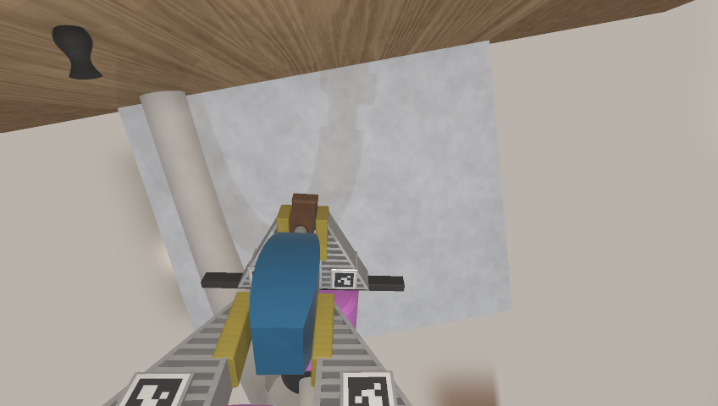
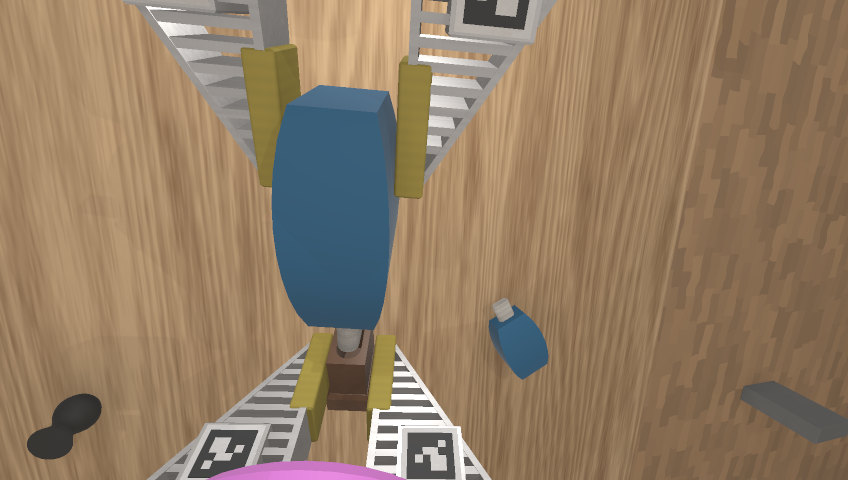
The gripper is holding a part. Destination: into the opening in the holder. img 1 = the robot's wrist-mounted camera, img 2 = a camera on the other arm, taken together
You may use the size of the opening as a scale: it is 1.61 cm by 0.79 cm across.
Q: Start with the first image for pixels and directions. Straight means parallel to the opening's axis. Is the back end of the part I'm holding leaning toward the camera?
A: Yes.
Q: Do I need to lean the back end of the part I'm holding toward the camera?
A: No.
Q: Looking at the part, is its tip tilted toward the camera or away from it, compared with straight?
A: away
